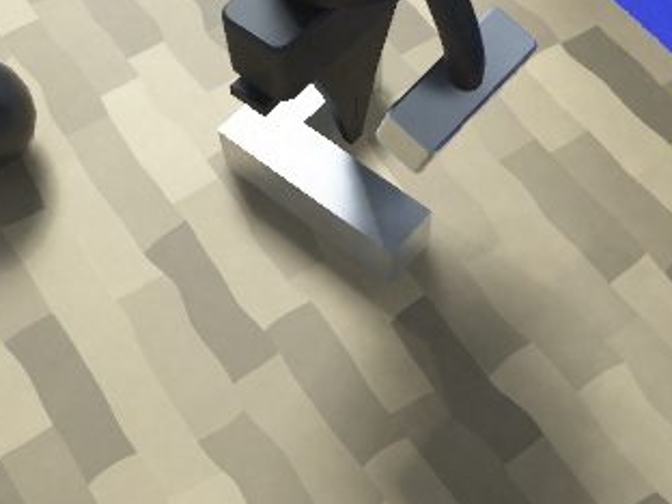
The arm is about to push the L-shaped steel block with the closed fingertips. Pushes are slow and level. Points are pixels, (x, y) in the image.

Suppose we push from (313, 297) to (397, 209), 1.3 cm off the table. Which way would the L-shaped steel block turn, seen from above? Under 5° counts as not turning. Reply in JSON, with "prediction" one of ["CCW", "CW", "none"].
{"prediction": "CCW"}
